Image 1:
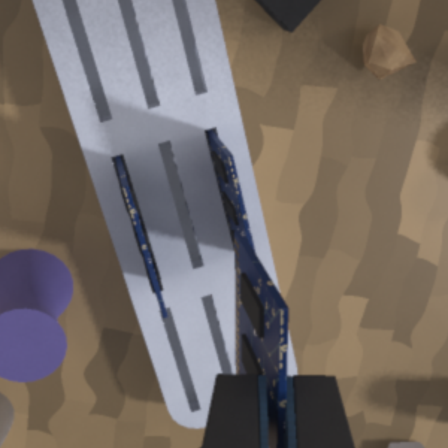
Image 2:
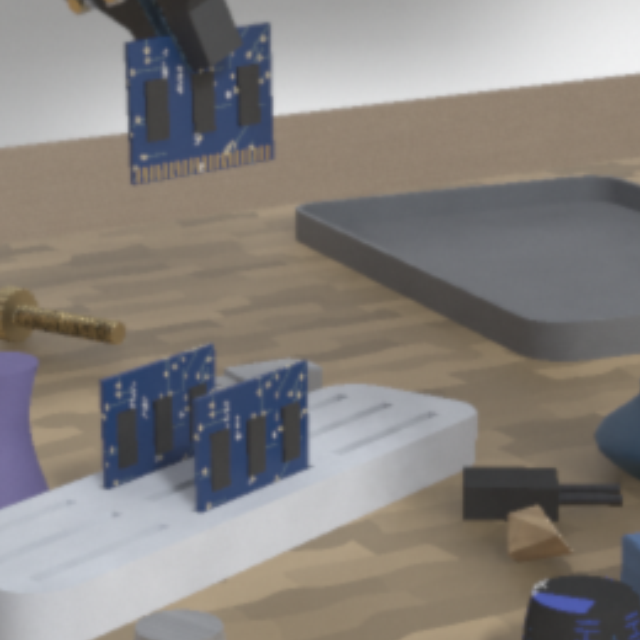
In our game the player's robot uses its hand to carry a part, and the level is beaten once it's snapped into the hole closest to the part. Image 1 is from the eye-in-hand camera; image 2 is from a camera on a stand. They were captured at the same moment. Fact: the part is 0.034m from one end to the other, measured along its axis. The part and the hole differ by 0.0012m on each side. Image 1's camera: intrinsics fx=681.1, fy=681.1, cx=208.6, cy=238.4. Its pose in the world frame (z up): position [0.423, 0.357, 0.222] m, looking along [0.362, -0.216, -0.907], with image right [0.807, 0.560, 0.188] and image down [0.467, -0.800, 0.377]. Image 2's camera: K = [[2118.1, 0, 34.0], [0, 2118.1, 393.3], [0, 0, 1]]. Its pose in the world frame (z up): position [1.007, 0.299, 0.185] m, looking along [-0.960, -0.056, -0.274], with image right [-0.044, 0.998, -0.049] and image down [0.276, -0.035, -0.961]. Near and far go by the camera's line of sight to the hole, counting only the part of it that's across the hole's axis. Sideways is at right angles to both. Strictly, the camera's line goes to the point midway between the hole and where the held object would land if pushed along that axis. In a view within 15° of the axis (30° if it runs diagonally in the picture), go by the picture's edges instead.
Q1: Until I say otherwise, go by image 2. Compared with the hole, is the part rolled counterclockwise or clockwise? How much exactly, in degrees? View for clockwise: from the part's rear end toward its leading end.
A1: clockwise, 12°
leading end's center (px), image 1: [238, 320]
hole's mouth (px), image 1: [182, 207]
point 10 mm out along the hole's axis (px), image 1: [186, 218]
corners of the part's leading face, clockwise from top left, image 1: [234, 232], [241, 231], [242, 399], [235, 400]
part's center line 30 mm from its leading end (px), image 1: [275, 402]
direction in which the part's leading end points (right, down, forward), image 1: [-0.19, -0.39, 0.90]
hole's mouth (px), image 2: [207, 476]
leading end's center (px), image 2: [203, 172]
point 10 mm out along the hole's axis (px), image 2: [205, 439]
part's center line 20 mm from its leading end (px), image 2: [200, 90]
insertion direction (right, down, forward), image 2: [0.05, 0.96, 0.27]
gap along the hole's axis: 78.4 mm
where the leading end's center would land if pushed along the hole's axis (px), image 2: [212, 476]
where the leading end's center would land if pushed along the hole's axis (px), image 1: [183, 203]
